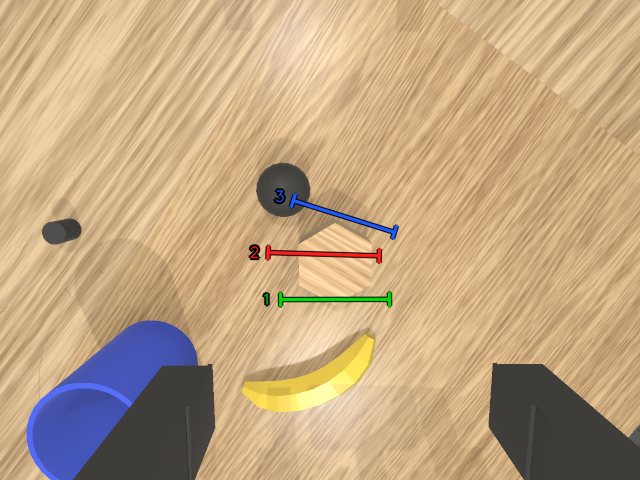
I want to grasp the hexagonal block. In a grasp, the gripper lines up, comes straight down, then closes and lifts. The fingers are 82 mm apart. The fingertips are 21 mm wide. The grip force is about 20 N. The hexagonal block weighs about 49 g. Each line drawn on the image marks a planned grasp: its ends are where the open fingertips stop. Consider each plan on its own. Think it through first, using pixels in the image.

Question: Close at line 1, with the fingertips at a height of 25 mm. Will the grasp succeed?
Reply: Open fingertips: [280, 299] and [389, 299]
Way in: clear.
The fingers overlap it by 10 mm from their tips.
They meet a corner or a slope.
That's too steep for friction to hold.
Answer: No.

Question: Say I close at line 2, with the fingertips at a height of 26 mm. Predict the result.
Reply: Open fingertips: [268, 252] and [379, 255]
Way in: clear.
The fingers overlap it by 9 mm from their tips.
Width at the pads: 52 mm
Once gripped, the pads press on it head-on.
Weight: about 49 g
Center of mass: [334, 259], 6 mm horizontally from the middle of where it's gripped
The pads can hold that.
Answer: It's held firmly, and lifts cleanly.
